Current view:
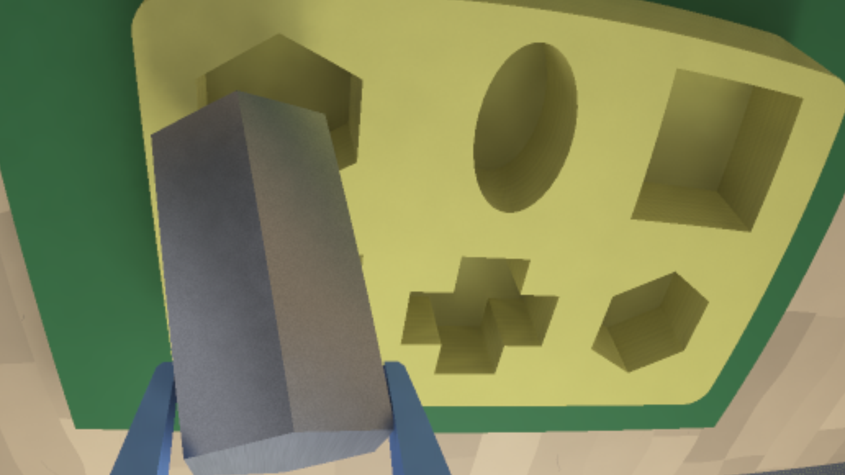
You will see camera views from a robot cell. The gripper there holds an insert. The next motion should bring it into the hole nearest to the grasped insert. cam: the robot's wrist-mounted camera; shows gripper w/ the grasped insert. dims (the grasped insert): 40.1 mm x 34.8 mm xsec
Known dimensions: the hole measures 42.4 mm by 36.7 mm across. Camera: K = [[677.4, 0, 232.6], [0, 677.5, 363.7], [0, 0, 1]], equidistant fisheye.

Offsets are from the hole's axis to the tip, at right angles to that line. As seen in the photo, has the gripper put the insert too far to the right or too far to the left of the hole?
It has put it too far to the left.
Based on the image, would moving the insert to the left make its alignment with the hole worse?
Yes
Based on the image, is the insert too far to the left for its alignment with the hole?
Yes
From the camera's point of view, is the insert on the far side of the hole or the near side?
The far side
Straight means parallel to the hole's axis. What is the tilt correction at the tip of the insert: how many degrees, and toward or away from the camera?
26.7° away from the camera
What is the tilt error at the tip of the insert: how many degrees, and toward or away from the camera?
26.7° toward the camera
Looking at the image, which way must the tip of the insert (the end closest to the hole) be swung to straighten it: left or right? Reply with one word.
right
